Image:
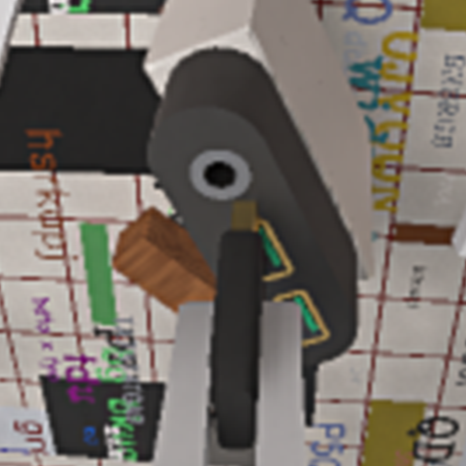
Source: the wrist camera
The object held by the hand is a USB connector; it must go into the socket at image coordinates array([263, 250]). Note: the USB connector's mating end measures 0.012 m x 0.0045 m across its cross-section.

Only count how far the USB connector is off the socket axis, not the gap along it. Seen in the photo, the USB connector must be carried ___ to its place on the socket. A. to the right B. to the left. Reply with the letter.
A

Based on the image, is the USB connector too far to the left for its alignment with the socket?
Yes

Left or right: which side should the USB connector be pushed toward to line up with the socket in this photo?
right

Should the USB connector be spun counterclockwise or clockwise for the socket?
Counterclockwise

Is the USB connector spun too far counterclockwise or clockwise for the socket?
Clockwise

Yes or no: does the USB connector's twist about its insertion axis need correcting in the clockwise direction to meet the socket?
No

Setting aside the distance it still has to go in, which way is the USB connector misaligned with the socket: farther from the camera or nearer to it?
Nearer

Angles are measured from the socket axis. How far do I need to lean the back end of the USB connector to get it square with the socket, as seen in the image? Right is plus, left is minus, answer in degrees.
-2°
